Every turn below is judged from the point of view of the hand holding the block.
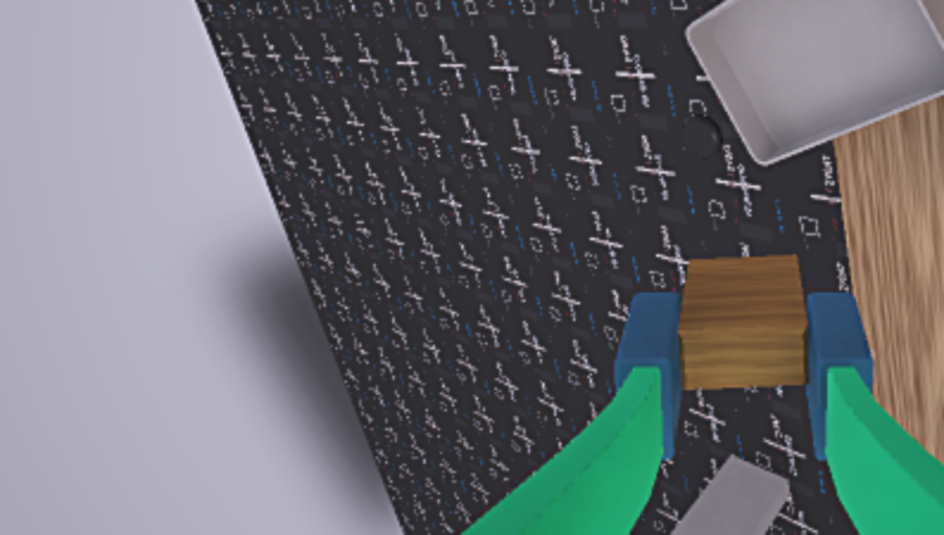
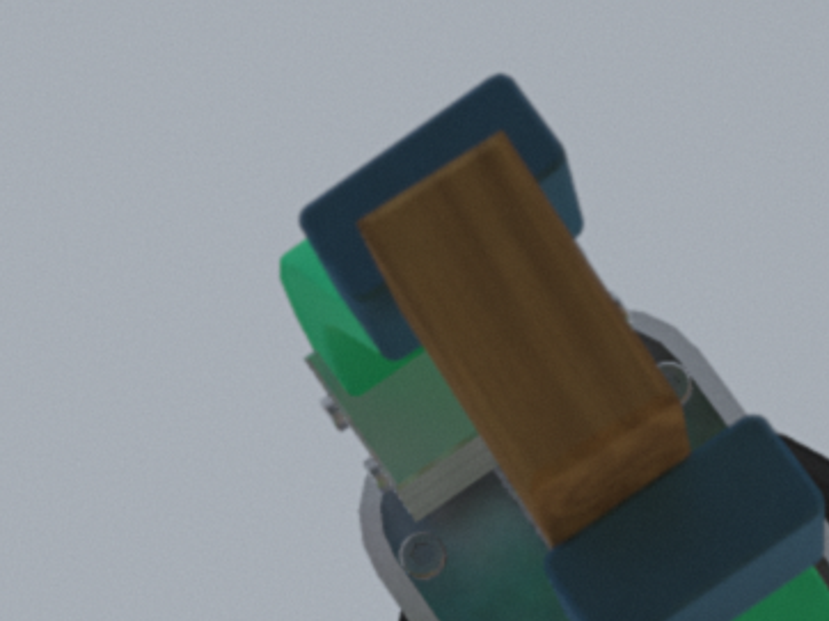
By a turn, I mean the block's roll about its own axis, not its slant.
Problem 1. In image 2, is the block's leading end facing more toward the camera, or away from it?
toward
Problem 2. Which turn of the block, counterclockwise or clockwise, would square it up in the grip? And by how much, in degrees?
clockwise, 3 degrees
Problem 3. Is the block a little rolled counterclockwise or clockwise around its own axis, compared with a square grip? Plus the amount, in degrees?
counterclockwise, 3 degrees
